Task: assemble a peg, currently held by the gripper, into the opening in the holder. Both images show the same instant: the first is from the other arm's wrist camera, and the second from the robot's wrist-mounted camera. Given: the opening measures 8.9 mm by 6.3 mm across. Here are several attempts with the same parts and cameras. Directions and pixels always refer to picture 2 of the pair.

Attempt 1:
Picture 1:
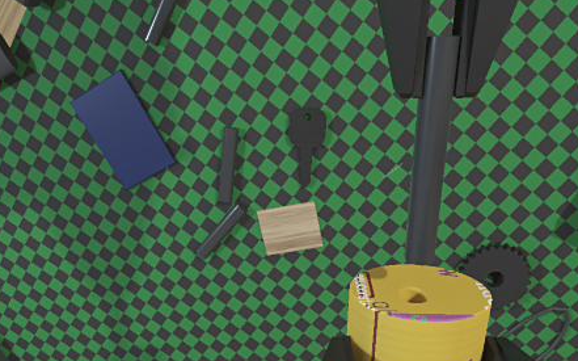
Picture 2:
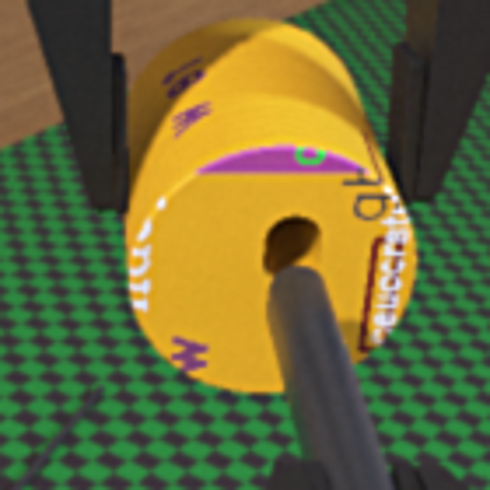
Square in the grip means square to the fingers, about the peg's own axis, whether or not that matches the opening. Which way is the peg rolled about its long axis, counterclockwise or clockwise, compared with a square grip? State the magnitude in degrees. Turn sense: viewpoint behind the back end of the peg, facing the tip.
0°
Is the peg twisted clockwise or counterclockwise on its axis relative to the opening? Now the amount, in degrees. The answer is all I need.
clockwise, 2°
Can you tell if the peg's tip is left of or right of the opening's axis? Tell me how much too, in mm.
left, 1.0 mm
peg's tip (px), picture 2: (295,301)
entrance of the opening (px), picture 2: (292,251)

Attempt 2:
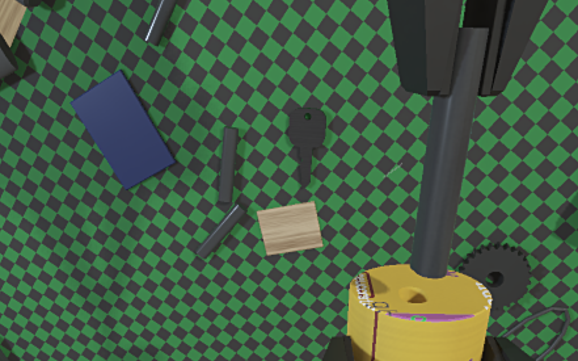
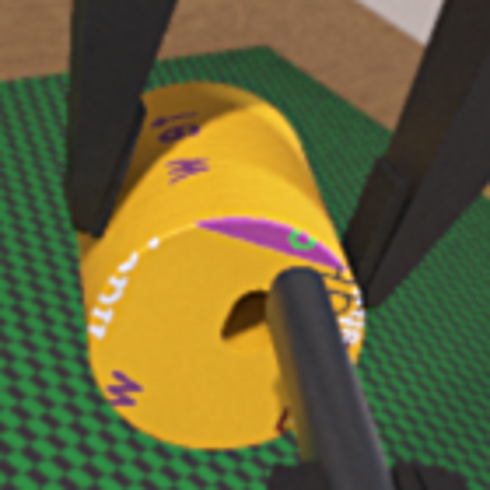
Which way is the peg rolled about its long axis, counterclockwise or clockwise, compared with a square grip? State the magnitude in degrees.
clockwise, 2°
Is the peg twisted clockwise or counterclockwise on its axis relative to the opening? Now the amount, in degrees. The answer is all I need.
counterclockwise, 16°
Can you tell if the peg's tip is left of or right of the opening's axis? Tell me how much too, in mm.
right, 5.1 mm
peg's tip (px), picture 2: (295,301)
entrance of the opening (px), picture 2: (252,322)

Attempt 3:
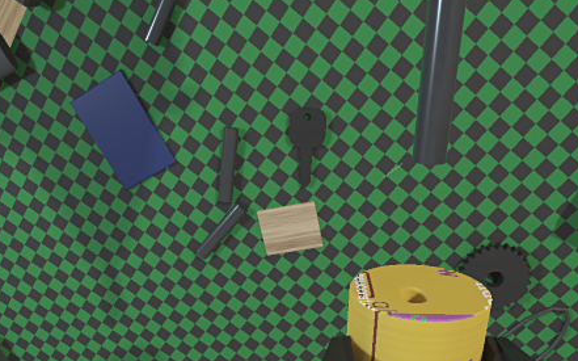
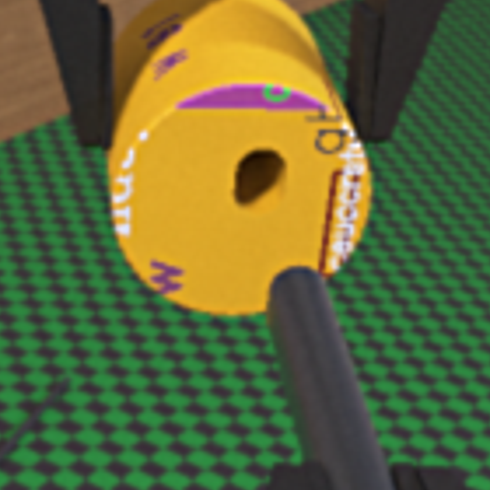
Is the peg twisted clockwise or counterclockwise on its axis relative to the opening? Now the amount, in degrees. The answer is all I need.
0°
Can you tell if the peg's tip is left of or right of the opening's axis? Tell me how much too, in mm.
0.0 mm
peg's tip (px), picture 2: (295,301)
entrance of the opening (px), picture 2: (260,181)
